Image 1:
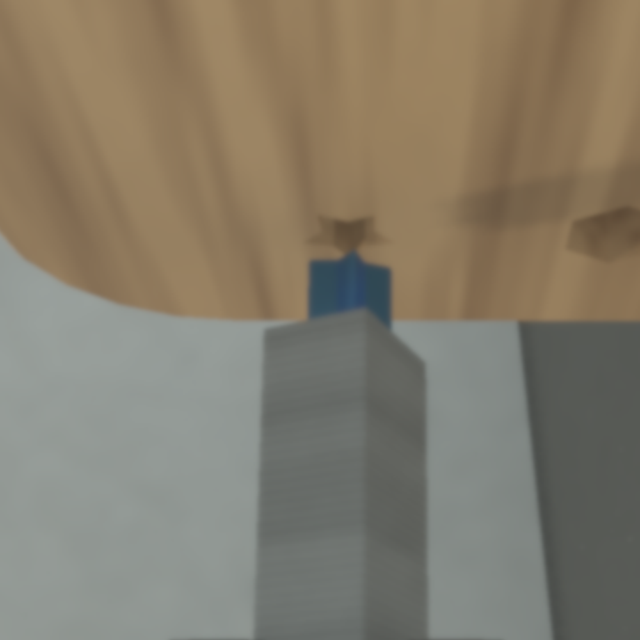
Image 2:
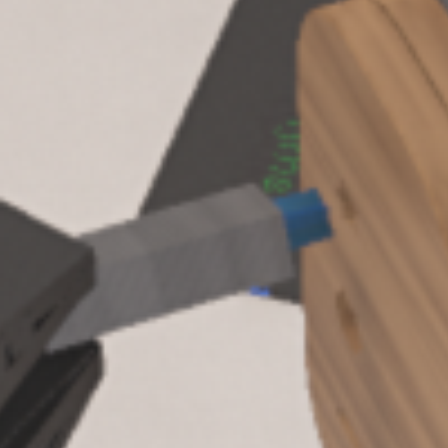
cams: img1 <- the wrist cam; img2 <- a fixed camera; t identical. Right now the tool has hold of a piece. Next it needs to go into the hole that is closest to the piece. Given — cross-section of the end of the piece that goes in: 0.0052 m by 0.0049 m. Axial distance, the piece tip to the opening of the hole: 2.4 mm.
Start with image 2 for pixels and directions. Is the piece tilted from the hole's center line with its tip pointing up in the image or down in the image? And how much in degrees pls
0.0 degrees
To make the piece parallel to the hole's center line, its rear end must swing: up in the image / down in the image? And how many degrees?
0.0 degrees
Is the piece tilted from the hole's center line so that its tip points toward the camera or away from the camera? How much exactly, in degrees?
0.0 degrees
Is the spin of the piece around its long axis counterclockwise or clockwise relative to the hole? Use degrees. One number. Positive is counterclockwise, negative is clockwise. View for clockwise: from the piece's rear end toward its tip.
25.0
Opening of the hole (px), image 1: (348, 235)
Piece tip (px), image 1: (348, 269)
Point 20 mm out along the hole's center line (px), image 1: (345, 542)
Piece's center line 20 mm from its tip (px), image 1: (344, 583)
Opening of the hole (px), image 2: (347, 206)
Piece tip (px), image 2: (324, 214)
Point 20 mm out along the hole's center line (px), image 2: (151, 265)
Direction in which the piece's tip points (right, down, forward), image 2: [0.91, -0.30, 0.29]
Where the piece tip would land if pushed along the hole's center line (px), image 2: (347, 207)
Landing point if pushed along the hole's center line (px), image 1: (348, 234)
